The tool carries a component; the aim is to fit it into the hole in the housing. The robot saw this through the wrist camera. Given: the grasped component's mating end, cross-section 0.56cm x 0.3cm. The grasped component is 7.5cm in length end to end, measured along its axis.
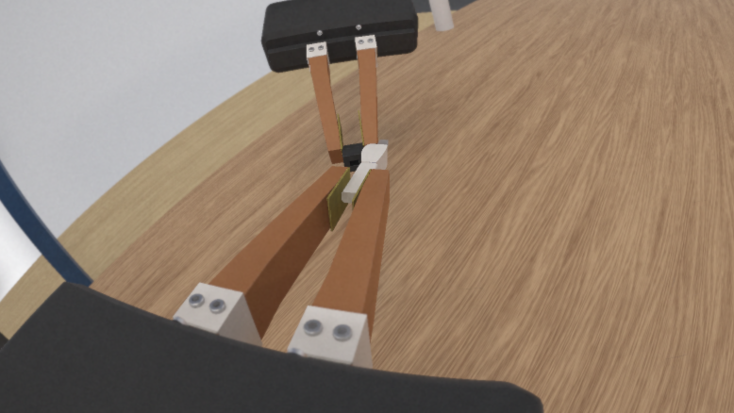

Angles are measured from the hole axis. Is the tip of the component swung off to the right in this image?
Yes.
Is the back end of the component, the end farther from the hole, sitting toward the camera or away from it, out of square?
Away from it
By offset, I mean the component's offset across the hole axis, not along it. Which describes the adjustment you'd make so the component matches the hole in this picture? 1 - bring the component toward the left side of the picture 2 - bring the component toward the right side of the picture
1
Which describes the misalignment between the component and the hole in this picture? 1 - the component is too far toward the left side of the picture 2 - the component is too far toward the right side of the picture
2
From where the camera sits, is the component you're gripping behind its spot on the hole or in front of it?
In front
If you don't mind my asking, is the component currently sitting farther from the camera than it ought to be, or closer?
closer
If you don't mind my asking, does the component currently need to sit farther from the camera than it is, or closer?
farther
